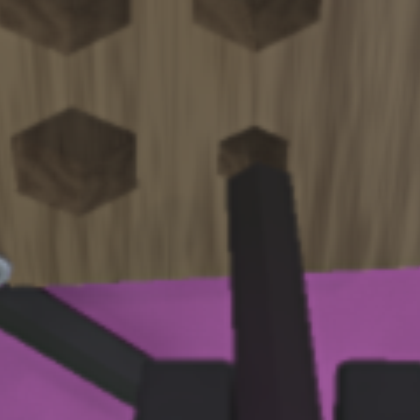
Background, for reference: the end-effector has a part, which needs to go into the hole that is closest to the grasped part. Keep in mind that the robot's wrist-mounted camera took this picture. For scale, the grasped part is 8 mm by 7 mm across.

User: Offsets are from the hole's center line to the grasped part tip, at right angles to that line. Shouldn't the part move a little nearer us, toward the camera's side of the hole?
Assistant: No
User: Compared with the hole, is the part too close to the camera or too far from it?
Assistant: Too close
